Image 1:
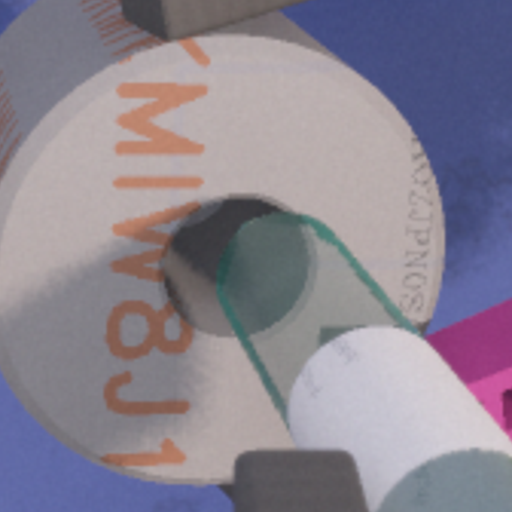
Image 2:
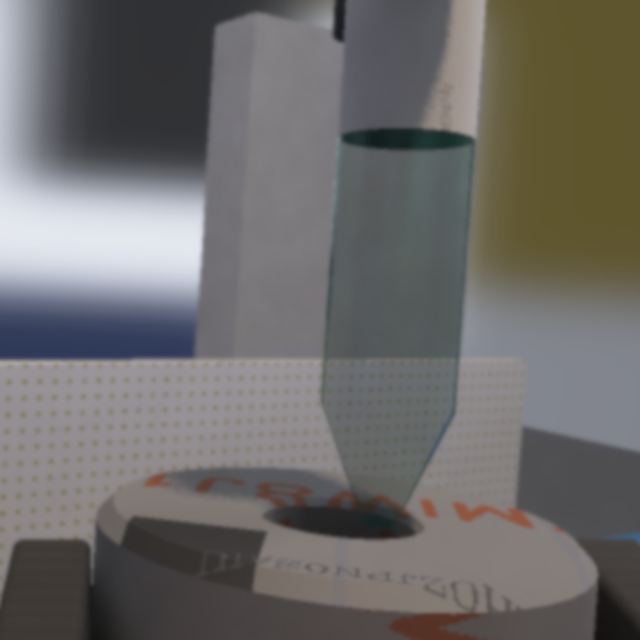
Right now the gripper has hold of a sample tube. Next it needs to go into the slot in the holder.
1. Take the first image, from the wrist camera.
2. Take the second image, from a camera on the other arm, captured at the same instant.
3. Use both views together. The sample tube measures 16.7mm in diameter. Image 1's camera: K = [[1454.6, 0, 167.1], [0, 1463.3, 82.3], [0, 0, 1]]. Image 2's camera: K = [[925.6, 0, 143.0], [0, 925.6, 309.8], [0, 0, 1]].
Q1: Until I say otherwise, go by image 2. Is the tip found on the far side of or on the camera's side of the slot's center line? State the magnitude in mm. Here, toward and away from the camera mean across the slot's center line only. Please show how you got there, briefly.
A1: Image 2: tip at (378, 523), slot at (338, 516)
Image 1: tip at (253, 234), slot at (238, 271)
Let g be the gap along the axis, d the offset away from image 2's camera, and s the offset to the right in image 2
s ≈ 5.2 mm
In image 2 it looks -0.2 mm out along the axis: 0.97 g + 0.22 d = -0.2
In image 1 it looks 4.2 mm across the axis (right is positive): -0.82 d + 0.57 s = 4.2
Solving: g = 0.1 mm, d = -1.5 mm
Answer: 1.5 mm to the camera's side
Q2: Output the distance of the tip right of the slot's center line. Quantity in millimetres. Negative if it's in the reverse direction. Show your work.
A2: Tip at (378, 523), slot at (338, 516)
Gap along the axis ≈ 0.1 mm
Pushed straight in, it lands at (378, 524)
Its miss has a component of 41.1 px right
Scale that way ≈ 7.97 px/mm
Offset = 41.1 / 7.97 = 5.2 mm
Answer: 5.2
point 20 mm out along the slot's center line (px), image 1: (276, 333)
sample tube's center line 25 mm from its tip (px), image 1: (305, 310)
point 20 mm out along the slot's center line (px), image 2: (348, 364)
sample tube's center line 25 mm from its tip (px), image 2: (392, 328)
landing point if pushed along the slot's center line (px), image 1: (253, 234)
